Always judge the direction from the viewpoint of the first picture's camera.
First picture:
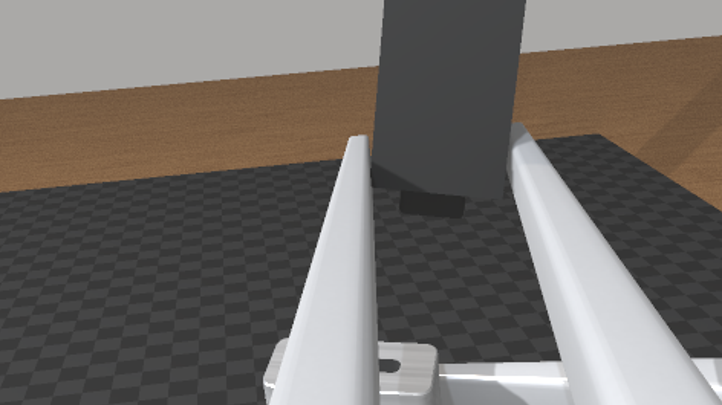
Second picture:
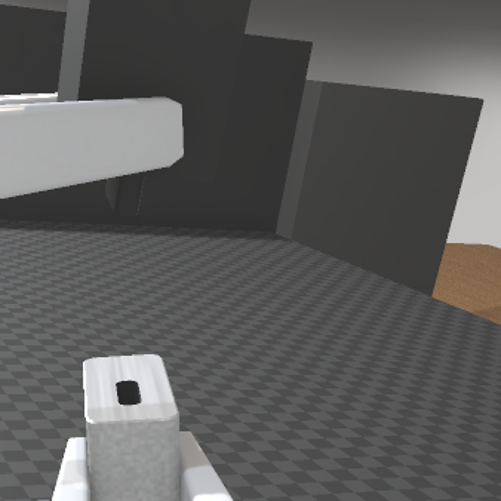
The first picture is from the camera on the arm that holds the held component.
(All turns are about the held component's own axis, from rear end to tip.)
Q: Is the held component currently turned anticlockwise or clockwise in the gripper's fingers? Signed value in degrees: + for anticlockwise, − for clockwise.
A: -3
